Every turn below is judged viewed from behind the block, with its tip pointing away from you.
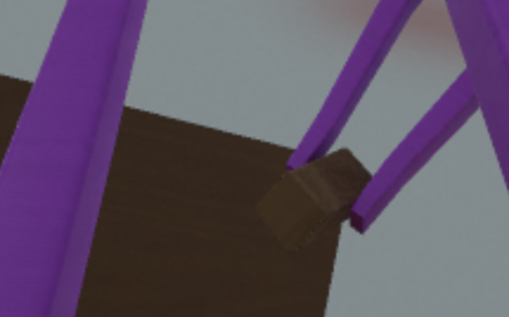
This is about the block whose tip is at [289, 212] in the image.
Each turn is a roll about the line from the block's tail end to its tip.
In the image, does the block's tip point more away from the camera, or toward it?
Toward
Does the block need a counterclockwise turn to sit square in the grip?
No
